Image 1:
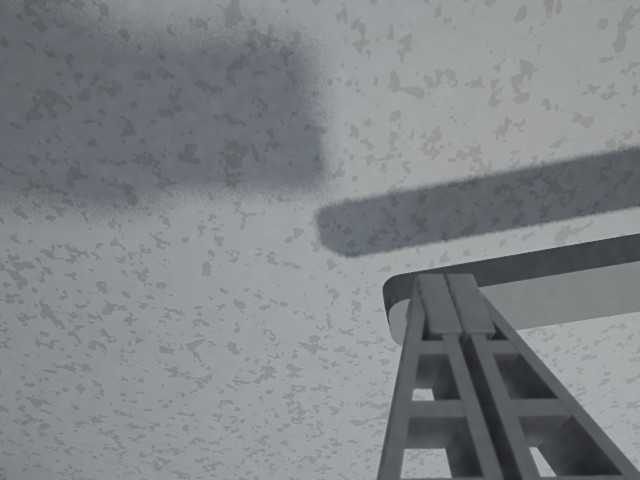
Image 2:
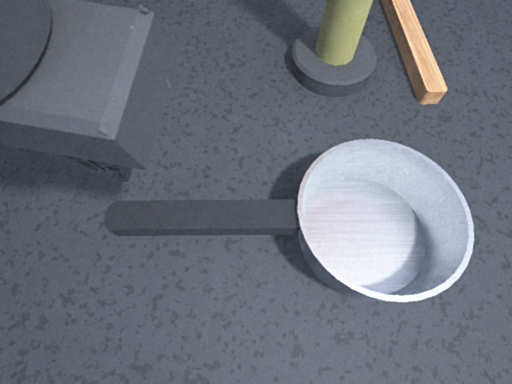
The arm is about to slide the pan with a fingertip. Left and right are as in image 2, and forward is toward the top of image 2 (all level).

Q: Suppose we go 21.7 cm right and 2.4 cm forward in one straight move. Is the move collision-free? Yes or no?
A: Yes
